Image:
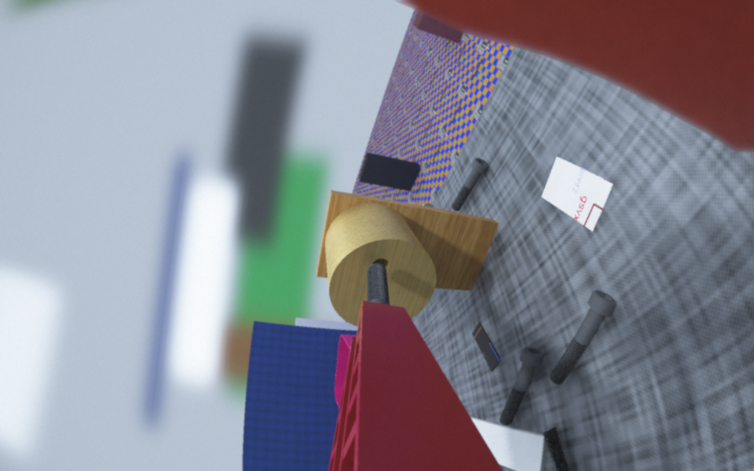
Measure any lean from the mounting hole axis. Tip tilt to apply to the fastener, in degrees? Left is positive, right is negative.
+9°
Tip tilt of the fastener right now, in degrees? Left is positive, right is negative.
-9°
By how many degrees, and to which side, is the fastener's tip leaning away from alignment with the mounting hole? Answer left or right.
9 degrees, right
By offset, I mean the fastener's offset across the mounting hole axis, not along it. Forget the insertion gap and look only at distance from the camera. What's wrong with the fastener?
Too close to the camera.
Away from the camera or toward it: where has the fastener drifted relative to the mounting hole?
Toward it
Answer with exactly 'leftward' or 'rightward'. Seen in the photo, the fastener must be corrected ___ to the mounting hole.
rightward
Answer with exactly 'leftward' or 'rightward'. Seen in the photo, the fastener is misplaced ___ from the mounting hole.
leftward
